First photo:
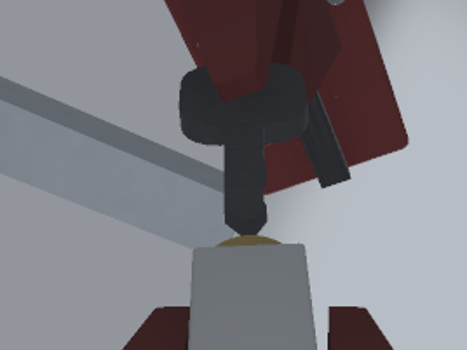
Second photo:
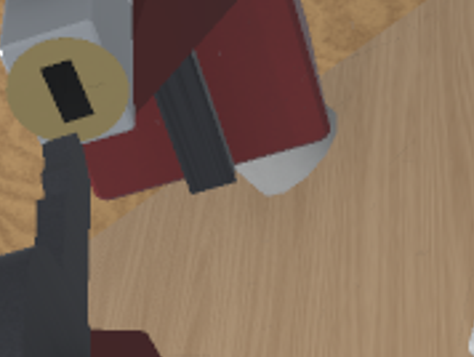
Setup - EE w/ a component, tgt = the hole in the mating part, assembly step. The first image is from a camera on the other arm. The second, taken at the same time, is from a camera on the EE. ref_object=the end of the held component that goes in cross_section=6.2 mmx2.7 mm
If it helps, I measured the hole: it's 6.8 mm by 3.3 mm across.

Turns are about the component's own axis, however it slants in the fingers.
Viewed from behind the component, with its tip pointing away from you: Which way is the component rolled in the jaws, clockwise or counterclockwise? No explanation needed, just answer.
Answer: Counterclockwise

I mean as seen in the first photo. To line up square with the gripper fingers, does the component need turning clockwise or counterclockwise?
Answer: Counterclockwise
